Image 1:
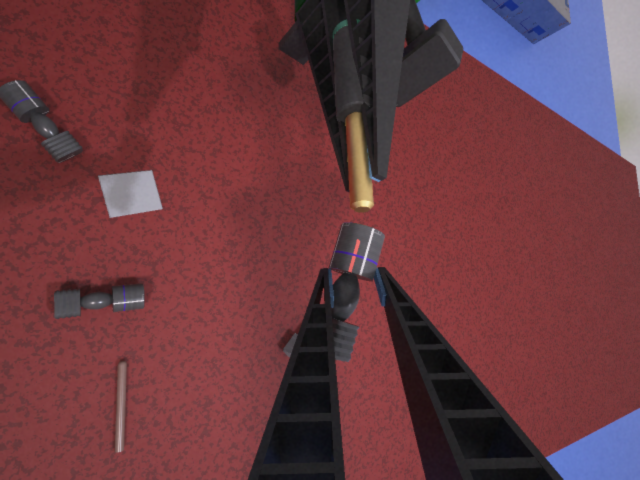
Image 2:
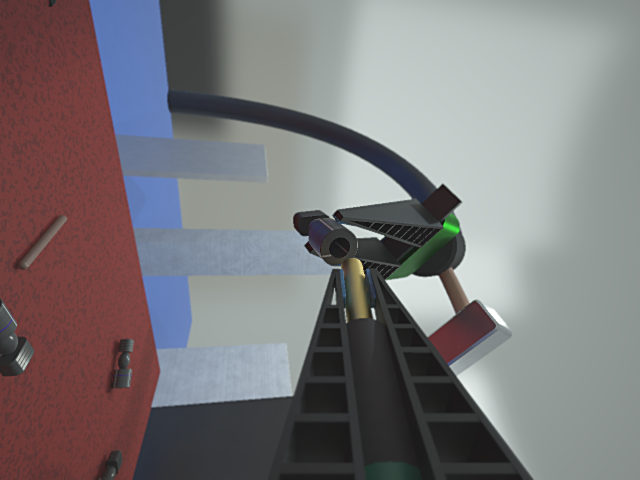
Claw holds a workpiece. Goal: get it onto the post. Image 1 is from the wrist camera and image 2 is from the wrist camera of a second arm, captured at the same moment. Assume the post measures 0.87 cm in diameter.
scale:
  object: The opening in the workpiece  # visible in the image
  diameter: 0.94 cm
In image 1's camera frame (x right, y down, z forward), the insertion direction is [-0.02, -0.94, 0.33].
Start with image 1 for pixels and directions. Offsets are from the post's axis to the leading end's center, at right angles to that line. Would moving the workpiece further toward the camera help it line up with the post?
Yes
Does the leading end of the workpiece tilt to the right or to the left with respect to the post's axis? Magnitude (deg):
right, 19.2°
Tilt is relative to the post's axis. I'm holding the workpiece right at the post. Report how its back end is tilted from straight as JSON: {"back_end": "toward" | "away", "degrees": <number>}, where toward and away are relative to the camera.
{"back_end": "away", "degrees": 6.2}
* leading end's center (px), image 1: (363, 230)
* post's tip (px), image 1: (362, 209)
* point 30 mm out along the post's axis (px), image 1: (367, 290)
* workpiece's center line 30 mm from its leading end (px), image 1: (341, 307)
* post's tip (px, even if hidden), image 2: (351, 264)
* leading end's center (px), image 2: (339, 247)
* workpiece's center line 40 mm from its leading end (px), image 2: (311, 222)
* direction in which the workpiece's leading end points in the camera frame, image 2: [0.31, 0.31, -0.90]
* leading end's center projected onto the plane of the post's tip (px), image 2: (340, 254)
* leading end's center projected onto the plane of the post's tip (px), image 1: (362, 216)
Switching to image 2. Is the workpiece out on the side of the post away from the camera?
No
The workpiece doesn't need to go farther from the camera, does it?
Yes, it does.
